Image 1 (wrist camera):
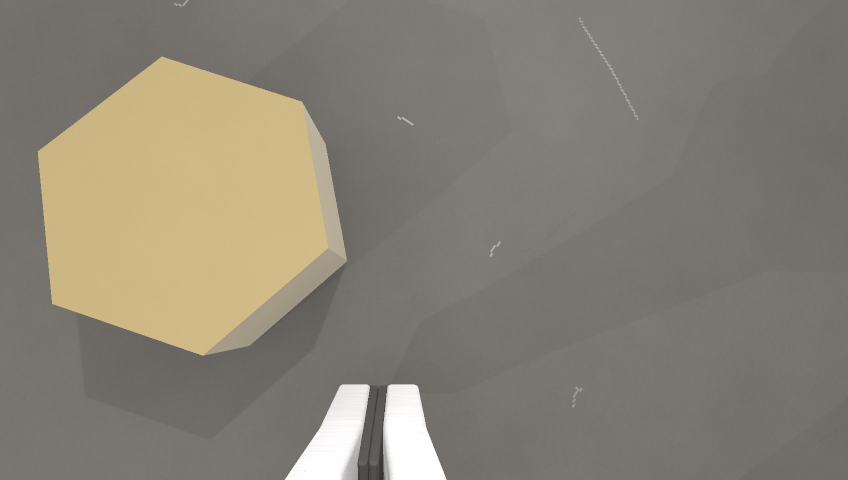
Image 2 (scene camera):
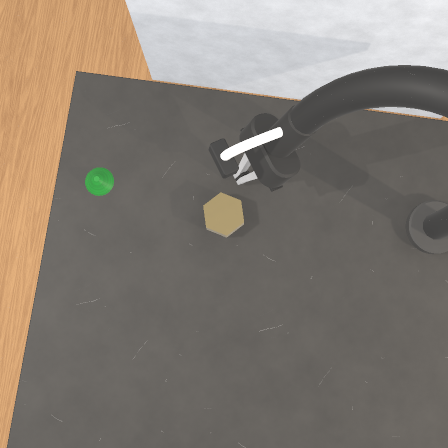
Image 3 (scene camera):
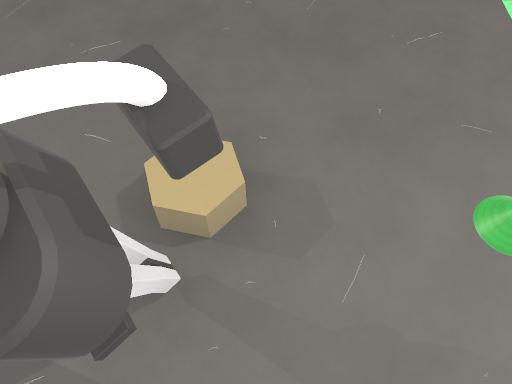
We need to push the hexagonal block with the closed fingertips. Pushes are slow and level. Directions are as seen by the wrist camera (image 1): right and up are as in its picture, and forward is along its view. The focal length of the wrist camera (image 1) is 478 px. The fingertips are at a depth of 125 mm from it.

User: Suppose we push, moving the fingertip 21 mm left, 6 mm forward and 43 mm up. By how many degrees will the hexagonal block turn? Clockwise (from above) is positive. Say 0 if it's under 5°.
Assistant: -14

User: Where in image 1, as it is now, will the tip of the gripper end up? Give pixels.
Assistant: [305, 245]

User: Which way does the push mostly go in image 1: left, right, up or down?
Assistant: up
